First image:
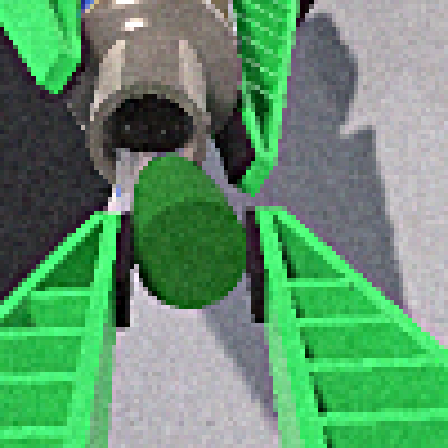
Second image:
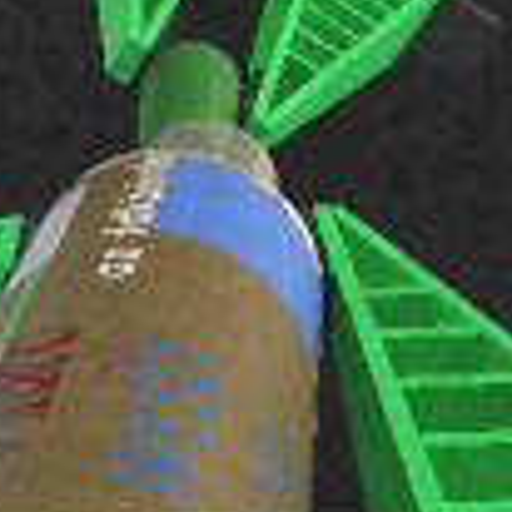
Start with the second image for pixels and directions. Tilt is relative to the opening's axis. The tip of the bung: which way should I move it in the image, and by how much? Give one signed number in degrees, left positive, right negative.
5.0°

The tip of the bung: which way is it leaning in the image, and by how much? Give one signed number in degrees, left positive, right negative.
-5.0°

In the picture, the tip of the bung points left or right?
right

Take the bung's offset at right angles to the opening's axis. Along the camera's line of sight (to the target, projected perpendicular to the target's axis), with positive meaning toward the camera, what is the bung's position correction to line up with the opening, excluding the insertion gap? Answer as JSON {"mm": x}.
{"mm": 2.0}

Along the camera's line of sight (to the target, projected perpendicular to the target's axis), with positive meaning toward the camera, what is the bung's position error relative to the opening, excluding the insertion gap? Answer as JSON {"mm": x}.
{"mm": -2.0}

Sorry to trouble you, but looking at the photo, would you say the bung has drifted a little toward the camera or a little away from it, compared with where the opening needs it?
away

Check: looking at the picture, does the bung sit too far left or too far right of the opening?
Too far left

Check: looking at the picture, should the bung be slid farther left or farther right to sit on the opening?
Farther right

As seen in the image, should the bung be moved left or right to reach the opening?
Right

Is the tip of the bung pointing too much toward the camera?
No
